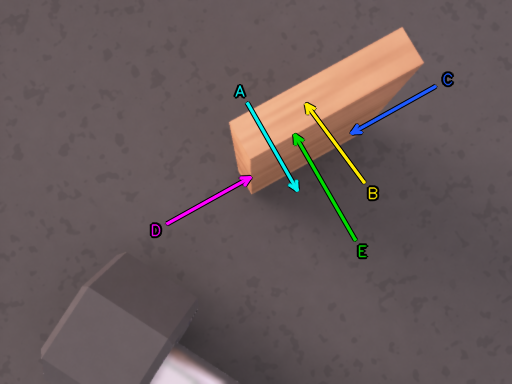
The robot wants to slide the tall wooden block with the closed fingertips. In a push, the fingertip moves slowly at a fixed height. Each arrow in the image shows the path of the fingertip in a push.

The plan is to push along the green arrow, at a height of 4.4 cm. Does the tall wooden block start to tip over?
Yes.
